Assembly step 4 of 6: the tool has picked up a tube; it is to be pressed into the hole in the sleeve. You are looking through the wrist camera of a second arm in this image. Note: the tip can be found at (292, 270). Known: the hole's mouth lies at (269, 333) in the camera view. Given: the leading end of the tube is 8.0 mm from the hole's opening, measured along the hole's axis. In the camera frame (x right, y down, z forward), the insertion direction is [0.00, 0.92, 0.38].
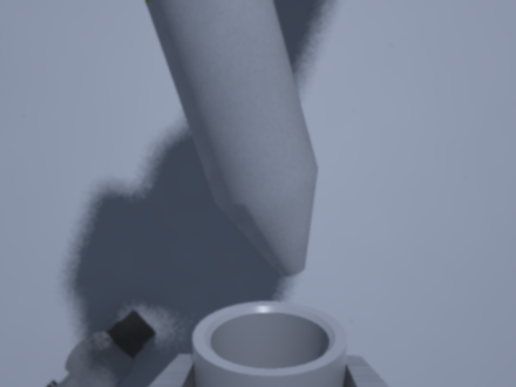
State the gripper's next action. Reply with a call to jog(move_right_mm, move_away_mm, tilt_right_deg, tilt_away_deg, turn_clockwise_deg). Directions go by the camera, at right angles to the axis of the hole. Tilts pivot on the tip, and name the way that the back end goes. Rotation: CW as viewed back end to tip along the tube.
jog(-5.3, -19.4, 17, -1, 0)
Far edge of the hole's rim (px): (271, 307)
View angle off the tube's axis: 70°
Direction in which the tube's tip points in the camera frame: [0.29, 0.89, 0.35]
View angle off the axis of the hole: 62°
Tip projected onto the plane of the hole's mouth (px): (292, 299)
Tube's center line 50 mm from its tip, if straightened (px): (297, 61)
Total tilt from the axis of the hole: 17°
